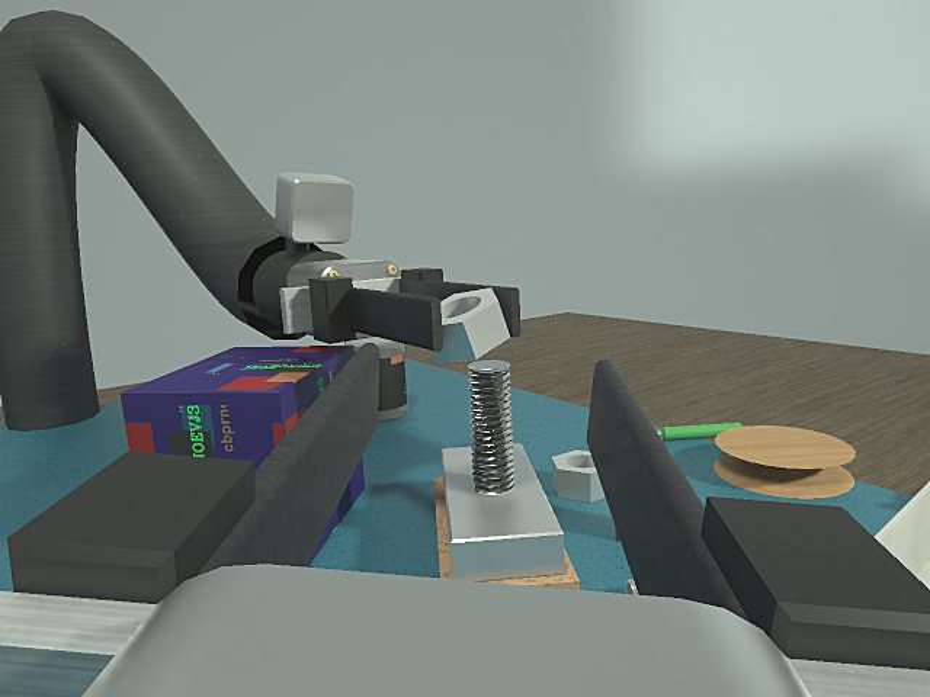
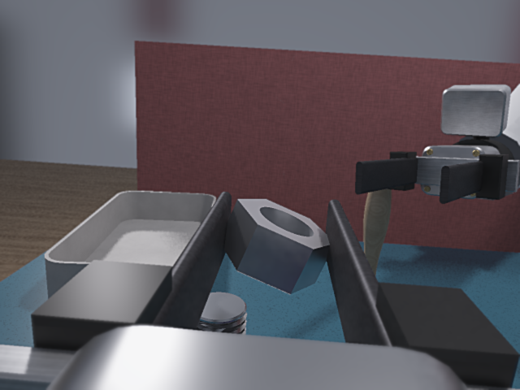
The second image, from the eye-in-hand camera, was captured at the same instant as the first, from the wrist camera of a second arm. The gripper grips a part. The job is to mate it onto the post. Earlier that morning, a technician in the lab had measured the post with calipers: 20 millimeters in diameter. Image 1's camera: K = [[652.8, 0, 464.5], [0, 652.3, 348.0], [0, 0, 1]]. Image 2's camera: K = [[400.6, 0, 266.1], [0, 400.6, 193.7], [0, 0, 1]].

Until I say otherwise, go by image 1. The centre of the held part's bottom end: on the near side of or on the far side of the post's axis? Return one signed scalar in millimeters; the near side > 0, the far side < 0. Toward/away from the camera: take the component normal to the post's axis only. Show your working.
Image 1: lower end at (471, 343), post at (488, 364)
Image 2: lower end at (266, 263), post at (218, 305)
Let g be the gap along the axis, d the offset away from image 1's camera, and s the offset to the right in image 1
s ≈ -7.3 mm
In image 1 it looks 9.3 mm out along the axis: 0.98 g + 0.22 d = 9.3
In image 2 it looks 16.4 mm across the axis (right is positive): -0.7 d - 0.71 s = 16.4
Solving: g = 13.1 mm, d = -16.0 mm
=> 16.0
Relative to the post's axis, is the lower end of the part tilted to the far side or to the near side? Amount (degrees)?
13 degrees to the far side
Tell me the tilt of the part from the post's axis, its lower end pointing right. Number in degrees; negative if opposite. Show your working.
Lower end at (471, 343)
10 mm back along its center line: (463, 322)
If it were straight, that would be at (470, 319)
The difference has a component of 6.6 px left
At about 2.39 px/mm, that's 6.6 / 2.39 = 2.8 mm
Its top leans asin(2.8 / 10) = 16° that way, so its lower end points right
=> 16
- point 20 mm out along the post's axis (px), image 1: (487, 320)
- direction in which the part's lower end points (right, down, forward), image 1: [0.32, 0.87, 0.38]
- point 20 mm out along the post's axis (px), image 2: (220, 250)
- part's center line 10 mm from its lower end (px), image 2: (278, 238)
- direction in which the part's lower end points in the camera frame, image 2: [-0.40, 0.88, 0.24]
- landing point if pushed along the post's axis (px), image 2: (264, 296)
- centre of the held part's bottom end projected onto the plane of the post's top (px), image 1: (472, 373)
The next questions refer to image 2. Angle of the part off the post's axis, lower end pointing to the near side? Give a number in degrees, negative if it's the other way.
-1
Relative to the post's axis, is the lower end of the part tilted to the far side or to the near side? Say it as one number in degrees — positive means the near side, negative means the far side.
-1
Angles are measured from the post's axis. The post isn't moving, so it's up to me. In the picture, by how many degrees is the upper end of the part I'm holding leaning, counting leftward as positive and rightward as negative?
-20°
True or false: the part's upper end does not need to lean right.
true
